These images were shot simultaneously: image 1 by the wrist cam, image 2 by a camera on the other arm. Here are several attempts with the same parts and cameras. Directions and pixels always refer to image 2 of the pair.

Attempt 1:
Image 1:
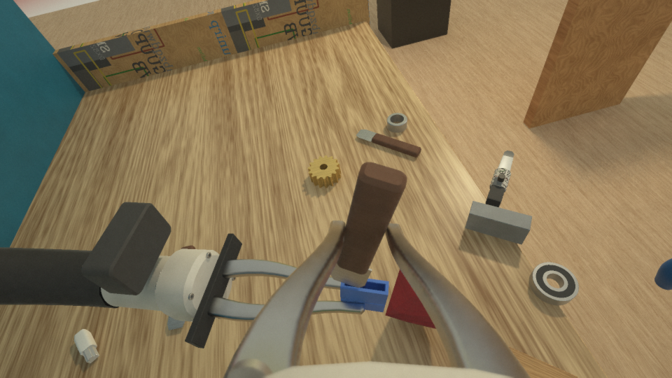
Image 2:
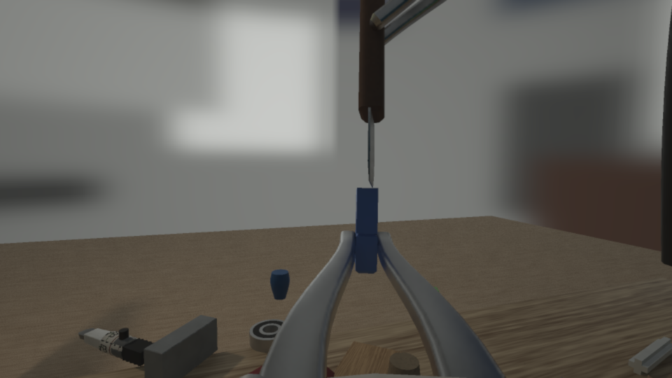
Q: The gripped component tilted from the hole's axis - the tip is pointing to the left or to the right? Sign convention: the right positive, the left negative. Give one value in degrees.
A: 0

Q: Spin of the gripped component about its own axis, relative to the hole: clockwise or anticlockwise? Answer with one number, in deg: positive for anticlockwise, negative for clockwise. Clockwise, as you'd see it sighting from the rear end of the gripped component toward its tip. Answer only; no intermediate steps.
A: -8

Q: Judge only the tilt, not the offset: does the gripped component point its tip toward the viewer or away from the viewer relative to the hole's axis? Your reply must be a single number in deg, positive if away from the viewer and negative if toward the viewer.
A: -7
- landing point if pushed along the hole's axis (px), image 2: (370, 188)
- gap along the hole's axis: 2 mm

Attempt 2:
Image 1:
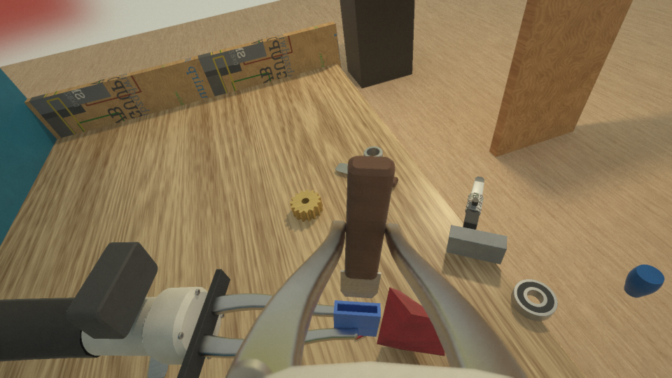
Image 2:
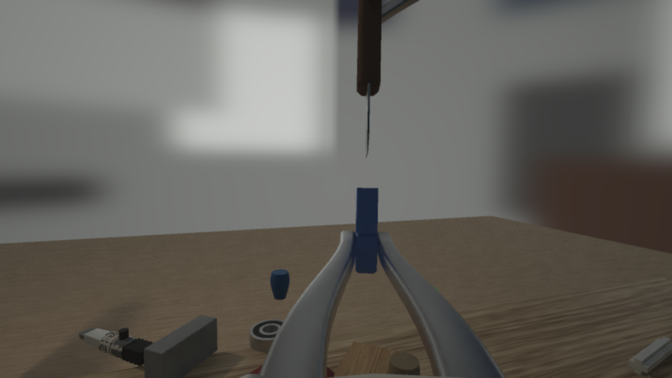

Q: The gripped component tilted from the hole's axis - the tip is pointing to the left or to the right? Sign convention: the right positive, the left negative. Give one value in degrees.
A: 0

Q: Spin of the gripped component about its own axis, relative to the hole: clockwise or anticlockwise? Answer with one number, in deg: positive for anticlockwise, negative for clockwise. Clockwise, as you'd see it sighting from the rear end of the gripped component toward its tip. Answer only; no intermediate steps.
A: 0

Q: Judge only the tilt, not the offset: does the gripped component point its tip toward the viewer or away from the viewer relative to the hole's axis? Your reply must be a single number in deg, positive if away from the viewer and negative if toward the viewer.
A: 0
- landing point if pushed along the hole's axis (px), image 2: (366, 189)
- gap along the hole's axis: 17 mm

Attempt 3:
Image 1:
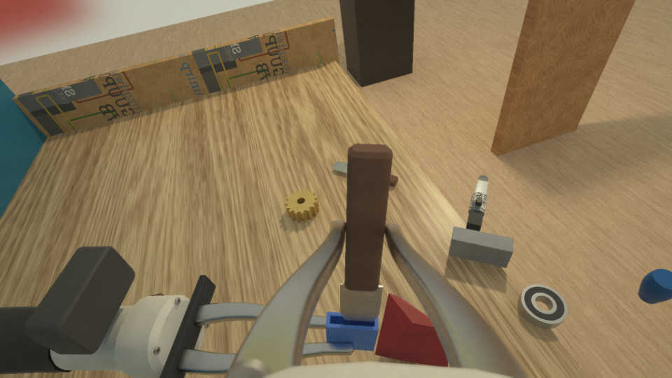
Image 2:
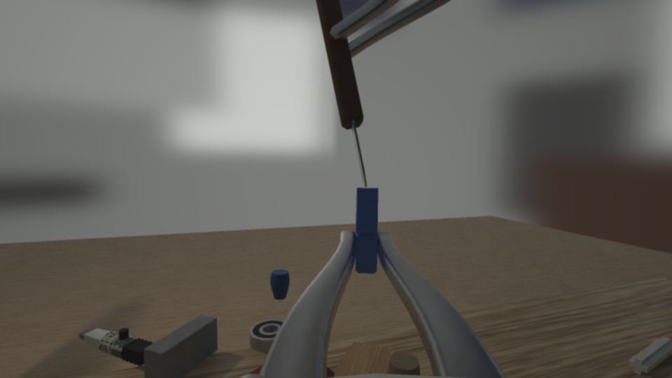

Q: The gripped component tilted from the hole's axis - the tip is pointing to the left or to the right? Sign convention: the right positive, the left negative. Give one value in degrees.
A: 13

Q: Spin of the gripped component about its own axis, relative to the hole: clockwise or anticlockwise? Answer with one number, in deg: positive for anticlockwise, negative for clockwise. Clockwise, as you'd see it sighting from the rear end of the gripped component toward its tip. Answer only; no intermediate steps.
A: 0
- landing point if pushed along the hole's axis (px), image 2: (365, 189)
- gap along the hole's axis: 1 mm

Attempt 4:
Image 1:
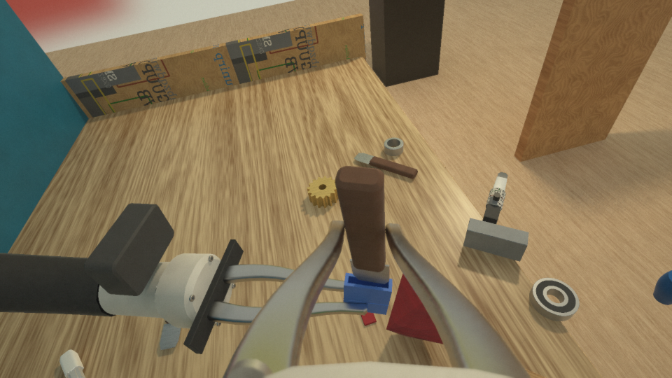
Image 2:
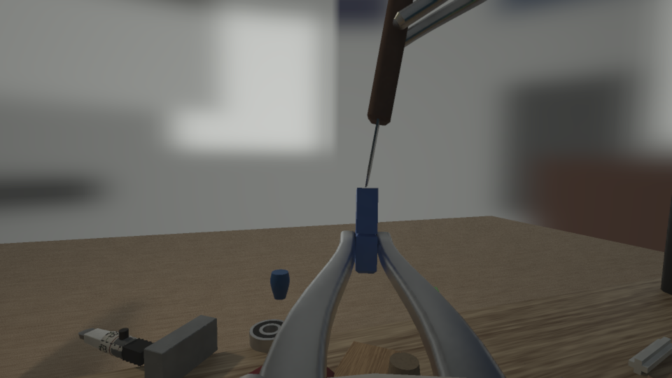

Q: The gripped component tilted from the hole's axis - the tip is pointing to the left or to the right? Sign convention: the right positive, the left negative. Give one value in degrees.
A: -9

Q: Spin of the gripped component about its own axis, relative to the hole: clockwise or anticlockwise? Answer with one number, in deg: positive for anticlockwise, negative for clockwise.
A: -4

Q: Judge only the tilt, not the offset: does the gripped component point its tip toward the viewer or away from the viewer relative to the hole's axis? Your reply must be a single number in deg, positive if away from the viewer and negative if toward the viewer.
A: 6
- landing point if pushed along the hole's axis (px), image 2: (366, 189)
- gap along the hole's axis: 1 mm

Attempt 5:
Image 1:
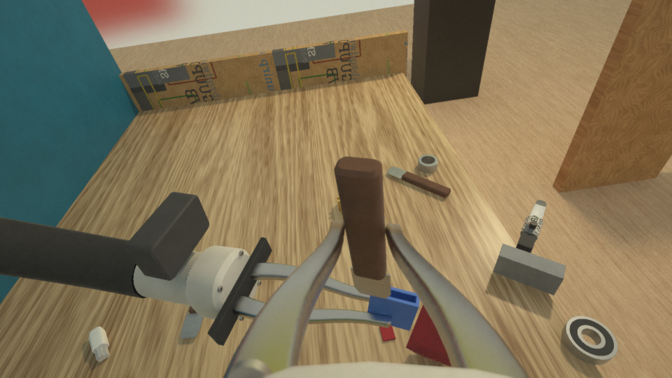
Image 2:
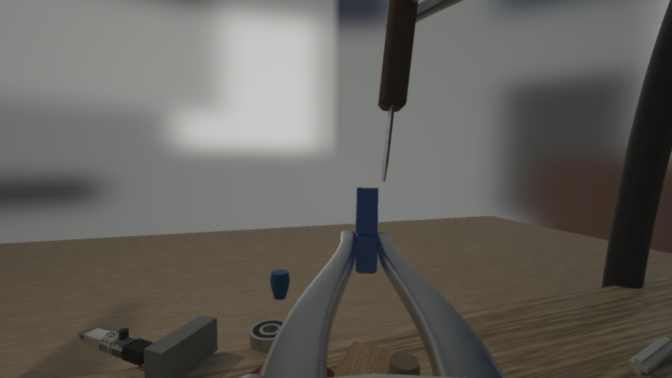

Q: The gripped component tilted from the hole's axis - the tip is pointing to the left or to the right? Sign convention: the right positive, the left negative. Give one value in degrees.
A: -5

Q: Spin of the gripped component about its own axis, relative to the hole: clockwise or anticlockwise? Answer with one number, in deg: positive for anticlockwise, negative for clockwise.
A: -1

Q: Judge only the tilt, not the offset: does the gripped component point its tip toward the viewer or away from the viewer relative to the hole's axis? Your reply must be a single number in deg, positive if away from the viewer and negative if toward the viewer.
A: 7
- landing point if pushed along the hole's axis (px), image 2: (382, 188)
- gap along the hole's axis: 3 mm

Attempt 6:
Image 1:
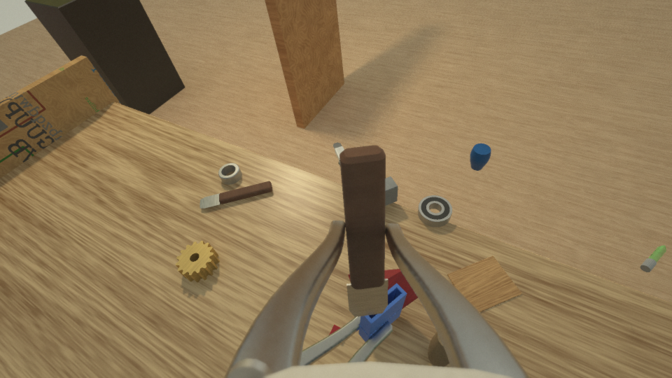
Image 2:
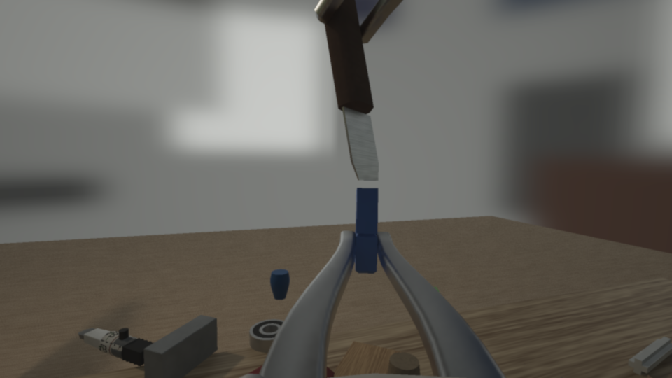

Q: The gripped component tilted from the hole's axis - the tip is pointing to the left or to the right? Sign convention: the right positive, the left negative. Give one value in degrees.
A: 11

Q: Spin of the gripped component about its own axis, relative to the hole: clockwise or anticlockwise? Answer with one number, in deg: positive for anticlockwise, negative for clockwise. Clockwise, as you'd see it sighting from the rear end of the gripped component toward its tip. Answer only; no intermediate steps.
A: -32

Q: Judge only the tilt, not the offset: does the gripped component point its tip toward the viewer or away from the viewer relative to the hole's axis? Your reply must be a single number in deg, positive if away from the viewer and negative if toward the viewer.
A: -2
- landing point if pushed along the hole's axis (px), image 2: (368, 188)
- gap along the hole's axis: 3 mm
